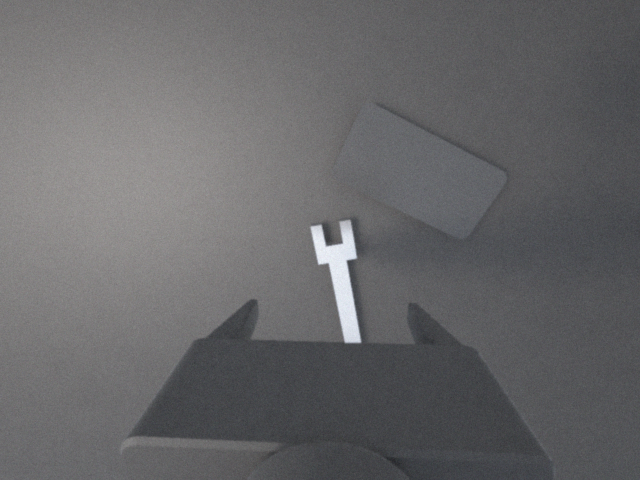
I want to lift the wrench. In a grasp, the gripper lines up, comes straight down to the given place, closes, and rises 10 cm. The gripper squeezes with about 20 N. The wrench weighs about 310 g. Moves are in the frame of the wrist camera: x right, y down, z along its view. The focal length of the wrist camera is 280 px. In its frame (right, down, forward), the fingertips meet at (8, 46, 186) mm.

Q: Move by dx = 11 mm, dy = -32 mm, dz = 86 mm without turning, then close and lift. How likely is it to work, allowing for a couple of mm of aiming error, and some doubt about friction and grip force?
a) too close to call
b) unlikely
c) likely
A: a
